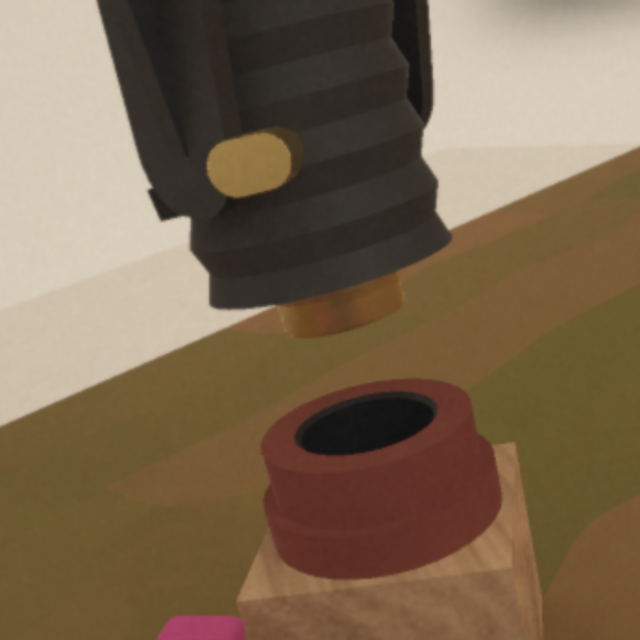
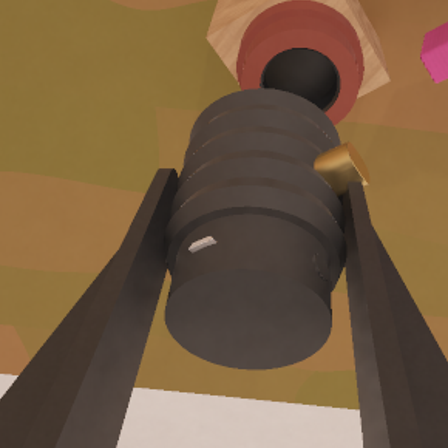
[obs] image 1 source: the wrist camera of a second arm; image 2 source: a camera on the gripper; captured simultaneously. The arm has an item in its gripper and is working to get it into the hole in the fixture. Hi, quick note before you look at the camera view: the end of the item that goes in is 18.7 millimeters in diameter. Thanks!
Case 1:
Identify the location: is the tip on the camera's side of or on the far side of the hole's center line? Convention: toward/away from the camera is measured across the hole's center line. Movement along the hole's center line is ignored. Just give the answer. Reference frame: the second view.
far side

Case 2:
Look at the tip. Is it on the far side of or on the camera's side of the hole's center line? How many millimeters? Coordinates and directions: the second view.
far side, 8 mm

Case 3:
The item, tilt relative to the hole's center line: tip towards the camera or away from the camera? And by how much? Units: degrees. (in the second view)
towards, 5°

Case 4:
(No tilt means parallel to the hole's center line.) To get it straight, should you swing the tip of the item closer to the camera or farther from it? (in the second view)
farther

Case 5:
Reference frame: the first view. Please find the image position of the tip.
(346, 317)

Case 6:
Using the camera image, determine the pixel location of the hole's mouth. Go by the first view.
(366, 421)

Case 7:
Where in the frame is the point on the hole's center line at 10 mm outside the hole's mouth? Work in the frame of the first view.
(350, 358)

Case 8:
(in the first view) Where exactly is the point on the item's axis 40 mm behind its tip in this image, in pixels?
(263, 40)

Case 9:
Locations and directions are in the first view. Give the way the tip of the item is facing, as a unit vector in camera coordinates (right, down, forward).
[0.24, 0.90, 0.36]

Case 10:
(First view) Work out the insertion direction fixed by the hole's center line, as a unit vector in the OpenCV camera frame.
[0.17, 0.89, 0.42]

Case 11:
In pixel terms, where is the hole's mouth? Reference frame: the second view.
(300, 85)

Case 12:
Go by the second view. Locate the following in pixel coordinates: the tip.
(266, 133)

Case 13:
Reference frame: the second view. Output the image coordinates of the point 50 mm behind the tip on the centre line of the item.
(251, 292)

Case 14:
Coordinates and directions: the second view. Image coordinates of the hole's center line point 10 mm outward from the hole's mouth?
(300, 103)

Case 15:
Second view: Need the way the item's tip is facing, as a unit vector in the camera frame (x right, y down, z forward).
[0.03, -0.64, 0.77]

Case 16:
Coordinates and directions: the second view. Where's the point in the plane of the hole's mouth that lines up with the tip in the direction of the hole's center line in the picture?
(269, 108)

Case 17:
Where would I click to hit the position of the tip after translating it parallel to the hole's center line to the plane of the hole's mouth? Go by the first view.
(364, 394)
